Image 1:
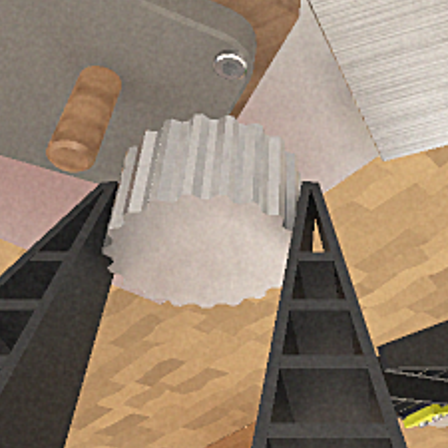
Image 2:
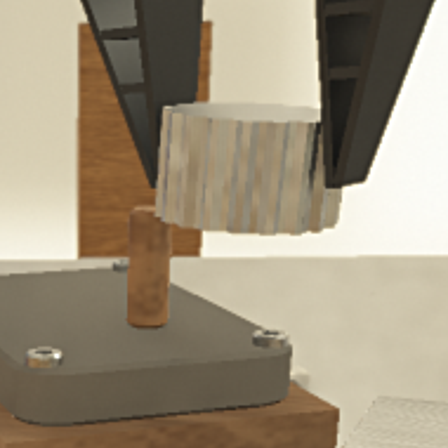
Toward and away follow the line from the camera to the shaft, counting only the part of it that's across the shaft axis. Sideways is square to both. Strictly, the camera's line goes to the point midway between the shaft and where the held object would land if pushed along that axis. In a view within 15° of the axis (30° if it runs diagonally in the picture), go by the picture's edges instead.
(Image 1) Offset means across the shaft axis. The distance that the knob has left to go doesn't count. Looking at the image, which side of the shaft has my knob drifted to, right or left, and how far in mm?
Right, 24.9 mm
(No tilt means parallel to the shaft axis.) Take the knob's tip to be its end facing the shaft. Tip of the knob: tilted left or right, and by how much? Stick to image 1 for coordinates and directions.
Left by 3°
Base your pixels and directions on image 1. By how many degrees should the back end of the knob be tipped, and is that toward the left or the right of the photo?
3°, toward the left.
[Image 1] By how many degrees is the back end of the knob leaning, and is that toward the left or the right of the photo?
3°, toward the right.
